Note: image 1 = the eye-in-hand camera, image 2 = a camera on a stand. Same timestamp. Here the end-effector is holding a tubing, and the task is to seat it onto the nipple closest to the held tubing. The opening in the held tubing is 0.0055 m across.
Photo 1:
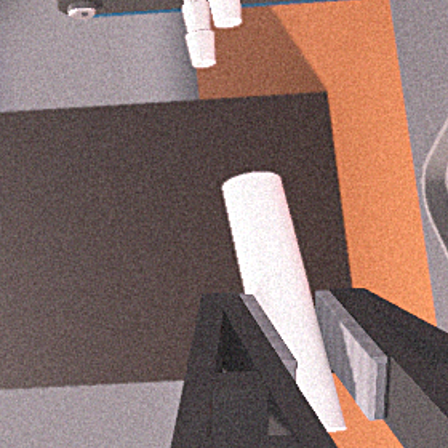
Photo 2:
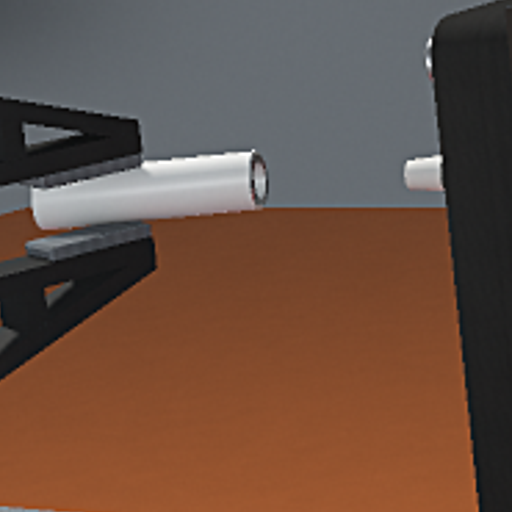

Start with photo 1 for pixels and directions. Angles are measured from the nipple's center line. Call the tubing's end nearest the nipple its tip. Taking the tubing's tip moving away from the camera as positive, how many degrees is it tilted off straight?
11.3°

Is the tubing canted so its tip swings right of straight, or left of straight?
Left

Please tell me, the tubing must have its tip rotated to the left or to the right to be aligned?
To the right.

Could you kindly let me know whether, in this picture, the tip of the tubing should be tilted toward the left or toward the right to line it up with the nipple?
The tip should be tilted toward the right.

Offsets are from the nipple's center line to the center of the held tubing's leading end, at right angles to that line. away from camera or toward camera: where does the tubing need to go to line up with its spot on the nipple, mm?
toward camera, 1 mm
